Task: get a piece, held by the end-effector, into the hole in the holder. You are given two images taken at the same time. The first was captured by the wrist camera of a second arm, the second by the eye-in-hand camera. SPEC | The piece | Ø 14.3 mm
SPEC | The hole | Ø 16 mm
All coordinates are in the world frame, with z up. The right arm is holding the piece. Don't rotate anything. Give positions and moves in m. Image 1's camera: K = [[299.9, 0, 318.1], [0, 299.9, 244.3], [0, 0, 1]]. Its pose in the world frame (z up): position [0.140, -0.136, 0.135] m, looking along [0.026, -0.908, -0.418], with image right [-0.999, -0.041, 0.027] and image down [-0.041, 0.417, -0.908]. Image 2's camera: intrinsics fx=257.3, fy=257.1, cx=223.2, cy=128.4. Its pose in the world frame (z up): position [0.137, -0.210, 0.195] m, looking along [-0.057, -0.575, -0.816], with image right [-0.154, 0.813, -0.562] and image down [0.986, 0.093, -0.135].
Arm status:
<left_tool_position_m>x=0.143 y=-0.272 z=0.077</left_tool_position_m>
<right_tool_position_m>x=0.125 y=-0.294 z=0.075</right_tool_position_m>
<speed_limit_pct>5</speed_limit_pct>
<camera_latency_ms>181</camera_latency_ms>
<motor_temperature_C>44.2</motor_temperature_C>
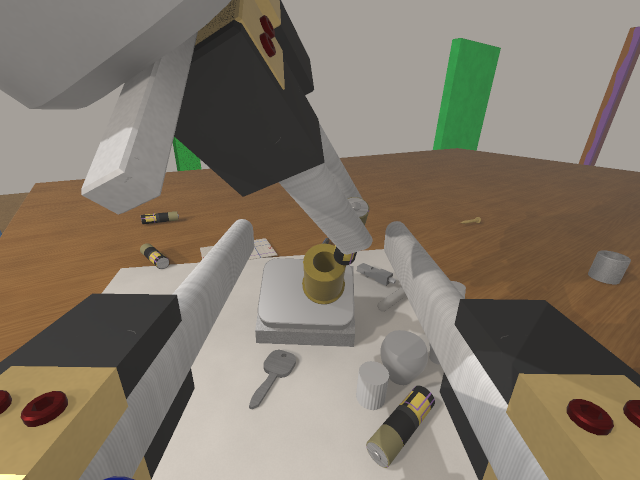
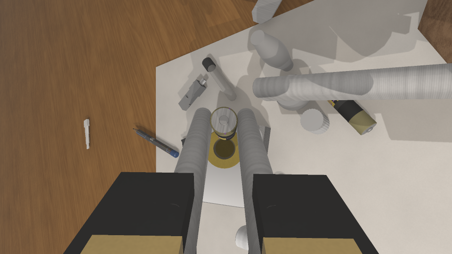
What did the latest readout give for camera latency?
181 ms

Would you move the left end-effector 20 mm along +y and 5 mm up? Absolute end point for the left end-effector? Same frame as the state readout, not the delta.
x=0.143 y=-0.252 z=0.082
